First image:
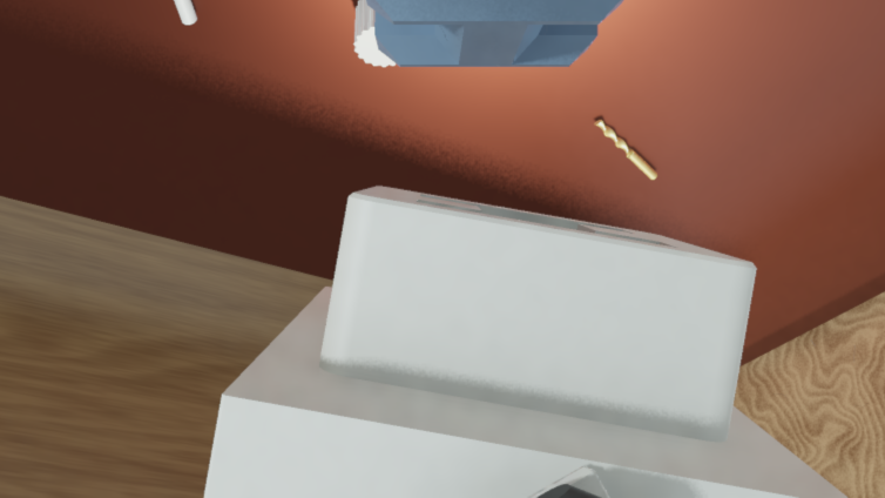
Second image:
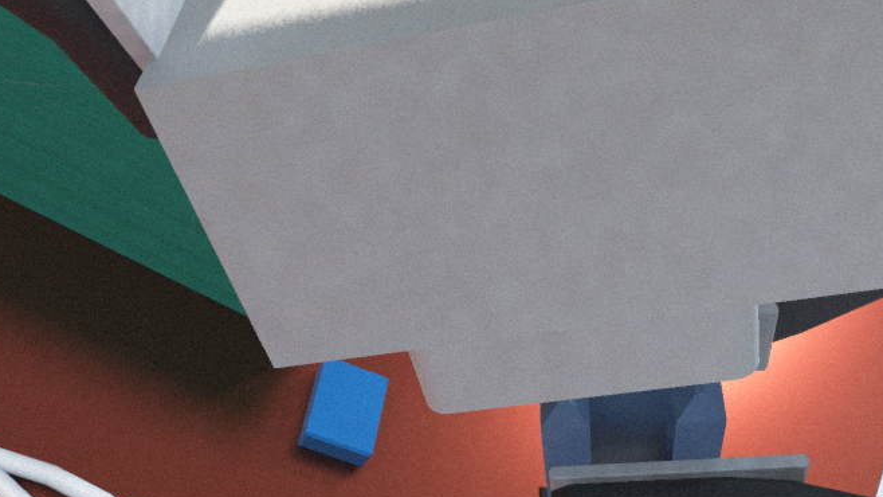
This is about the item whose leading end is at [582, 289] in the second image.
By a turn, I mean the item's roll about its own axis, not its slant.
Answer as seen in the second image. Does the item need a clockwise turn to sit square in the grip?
No

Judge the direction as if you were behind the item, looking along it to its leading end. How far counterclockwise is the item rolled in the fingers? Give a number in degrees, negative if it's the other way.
-2

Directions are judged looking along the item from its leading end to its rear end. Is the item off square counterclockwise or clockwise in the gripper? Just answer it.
Counterclockwise

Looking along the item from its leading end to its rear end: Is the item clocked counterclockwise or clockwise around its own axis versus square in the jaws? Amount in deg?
Counterclockwise, 2°
